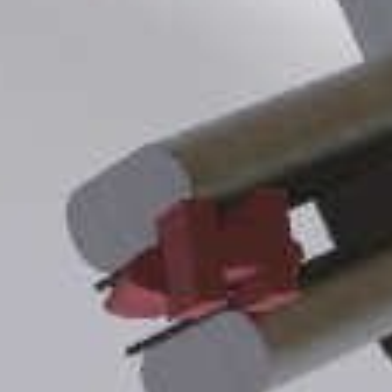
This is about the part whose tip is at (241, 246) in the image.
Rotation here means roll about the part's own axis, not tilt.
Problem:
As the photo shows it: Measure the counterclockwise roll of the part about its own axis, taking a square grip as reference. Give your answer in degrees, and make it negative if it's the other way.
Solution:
-18

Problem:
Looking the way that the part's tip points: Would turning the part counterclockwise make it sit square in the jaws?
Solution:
No

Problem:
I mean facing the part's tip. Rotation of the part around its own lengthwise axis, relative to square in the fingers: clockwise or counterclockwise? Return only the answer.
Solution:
Clockwise
